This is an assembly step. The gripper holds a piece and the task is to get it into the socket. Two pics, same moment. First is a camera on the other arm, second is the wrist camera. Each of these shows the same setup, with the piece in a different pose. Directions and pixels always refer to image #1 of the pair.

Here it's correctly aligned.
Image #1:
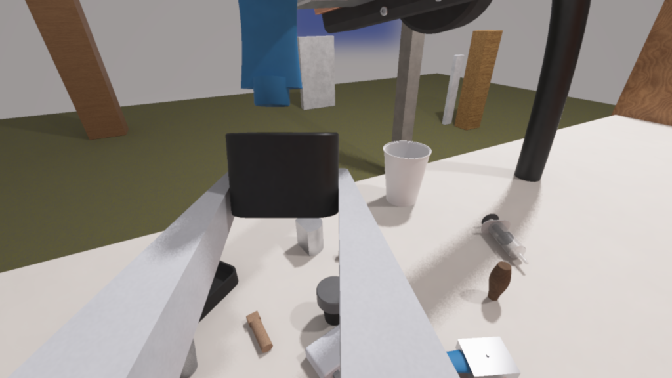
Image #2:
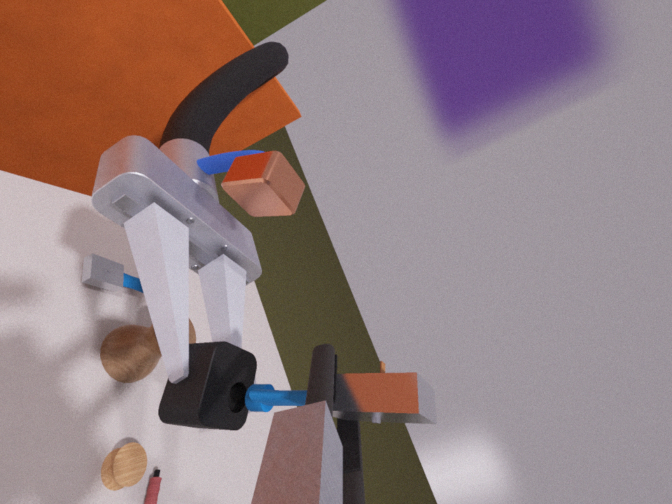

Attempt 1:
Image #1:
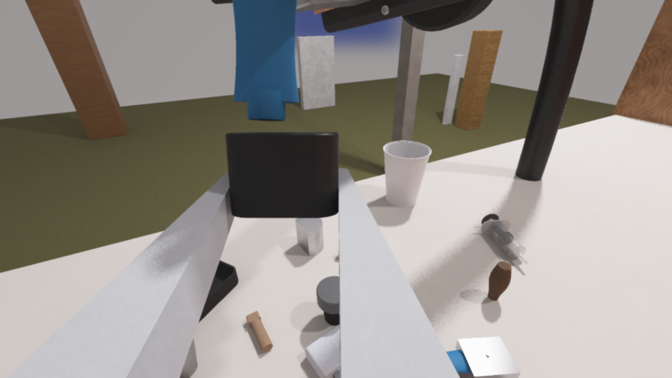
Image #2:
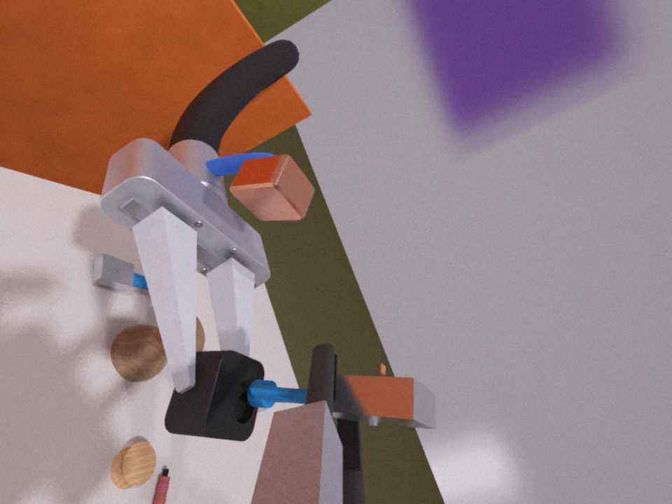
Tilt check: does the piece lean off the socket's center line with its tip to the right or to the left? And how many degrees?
2° left

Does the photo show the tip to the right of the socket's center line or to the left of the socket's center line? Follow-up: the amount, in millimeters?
2 mm left

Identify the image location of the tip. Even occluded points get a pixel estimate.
(266, 120)

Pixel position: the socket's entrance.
(273, 132)

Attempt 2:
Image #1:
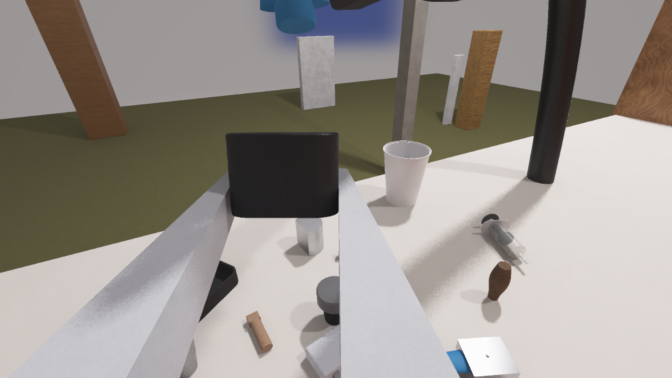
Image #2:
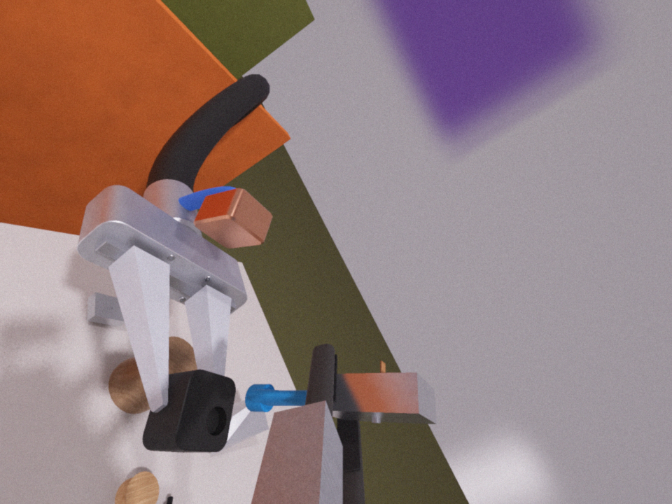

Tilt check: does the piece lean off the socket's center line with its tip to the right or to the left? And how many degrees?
4° right

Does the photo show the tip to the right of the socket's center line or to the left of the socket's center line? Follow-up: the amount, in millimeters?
8 mm right

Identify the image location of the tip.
(296, 26)

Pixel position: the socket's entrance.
(273, 132)
